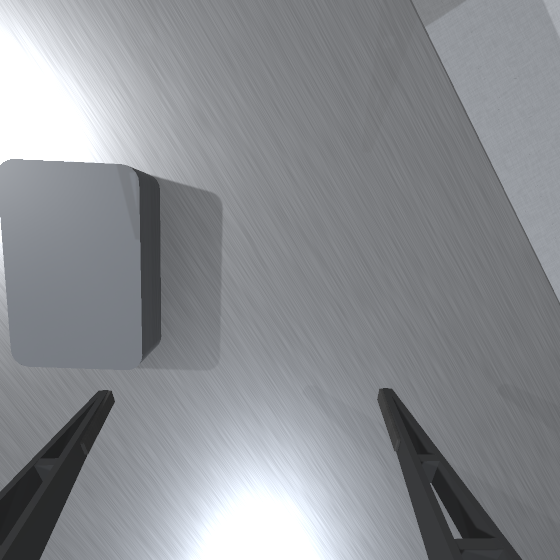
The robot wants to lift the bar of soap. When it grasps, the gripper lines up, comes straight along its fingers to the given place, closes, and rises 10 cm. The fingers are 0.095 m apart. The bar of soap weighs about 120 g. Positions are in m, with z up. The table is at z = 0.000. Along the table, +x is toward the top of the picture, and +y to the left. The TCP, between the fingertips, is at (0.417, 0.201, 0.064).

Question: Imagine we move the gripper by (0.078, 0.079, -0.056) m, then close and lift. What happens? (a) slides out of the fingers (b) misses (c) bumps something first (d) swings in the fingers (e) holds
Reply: e
